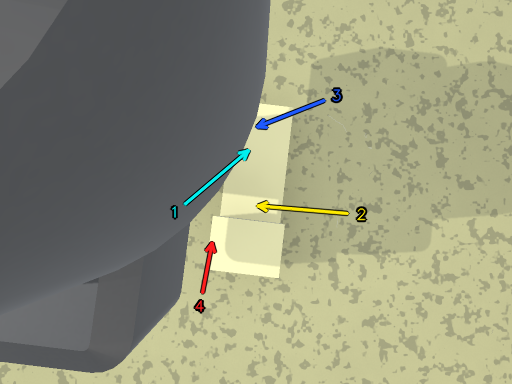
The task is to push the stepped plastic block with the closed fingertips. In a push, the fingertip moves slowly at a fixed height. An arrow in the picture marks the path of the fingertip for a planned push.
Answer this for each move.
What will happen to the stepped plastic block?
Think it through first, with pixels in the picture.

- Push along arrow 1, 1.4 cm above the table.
Center of mass: [251, 204]
Path: [185, 203] to [248, 150]
Looking along the push, its line passes 2.3 cm left of the center of mass.
Pushing on the left turns it clockwise.
Answer: It slides, and turns clockwise by about 25° (seen from above).
